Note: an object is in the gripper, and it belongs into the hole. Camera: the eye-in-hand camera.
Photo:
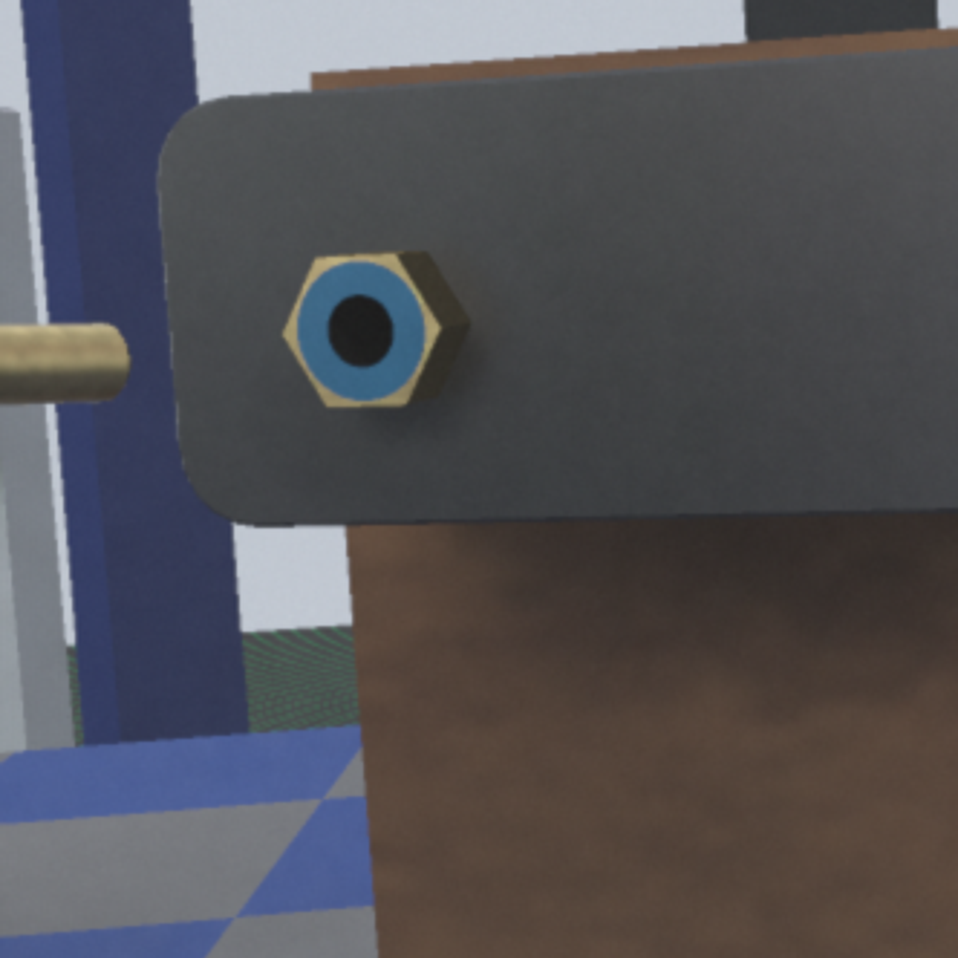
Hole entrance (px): (360, 331)
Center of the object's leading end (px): (114, 362)
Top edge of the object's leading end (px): (112, 335)
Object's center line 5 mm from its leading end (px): (27, 364)
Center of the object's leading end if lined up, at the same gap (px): (77, 373)
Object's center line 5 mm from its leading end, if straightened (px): (53, 371)
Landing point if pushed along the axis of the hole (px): (392, 321)
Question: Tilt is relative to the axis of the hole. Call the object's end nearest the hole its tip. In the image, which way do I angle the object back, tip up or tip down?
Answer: Tip up
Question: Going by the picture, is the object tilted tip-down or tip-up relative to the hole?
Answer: tip-down
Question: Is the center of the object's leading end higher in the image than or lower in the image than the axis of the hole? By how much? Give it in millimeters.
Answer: 0 mm
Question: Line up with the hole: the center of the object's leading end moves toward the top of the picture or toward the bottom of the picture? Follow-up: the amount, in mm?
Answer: 0 mm
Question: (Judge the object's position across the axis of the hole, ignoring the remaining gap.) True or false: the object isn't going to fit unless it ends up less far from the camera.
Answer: False
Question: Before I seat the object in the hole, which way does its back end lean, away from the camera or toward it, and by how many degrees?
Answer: Away from the camera, by 20 degrees.
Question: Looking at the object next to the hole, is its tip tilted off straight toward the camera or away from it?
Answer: Its tip is tilted off toward the camera.
